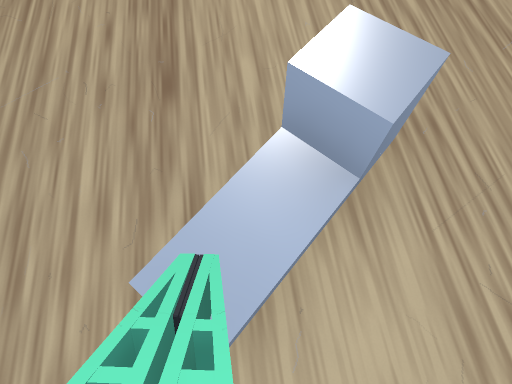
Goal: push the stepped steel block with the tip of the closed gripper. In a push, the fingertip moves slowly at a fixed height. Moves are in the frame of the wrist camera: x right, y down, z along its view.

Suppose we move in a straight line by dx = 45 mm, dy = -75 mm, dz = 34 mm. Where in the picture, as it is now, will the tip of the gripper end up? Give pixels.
(318, 76)

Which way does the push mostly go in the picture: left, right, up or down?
up

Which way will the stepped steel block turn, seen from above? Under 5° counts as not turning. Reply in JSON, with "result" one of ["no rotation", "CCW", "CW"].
{"result": "CW"}

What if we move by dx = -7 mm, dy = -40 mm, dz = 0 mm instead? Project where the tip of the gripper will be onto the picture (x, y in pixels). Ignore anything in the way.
(177, 146)

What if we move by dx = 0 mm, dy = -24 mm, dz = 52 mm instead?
(219, 194)

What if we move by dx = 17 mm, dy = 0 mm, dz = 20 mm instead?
(253, 258)

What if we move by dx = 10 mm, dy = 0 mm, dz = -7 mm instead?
(228, 277)

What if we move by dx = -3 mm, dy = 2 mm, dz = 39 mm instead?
(210, 253)

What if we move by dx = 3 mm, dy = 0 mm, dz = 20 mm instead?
(217, 258)

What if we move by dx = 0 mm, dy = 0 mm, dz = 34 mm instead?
(214, 251)
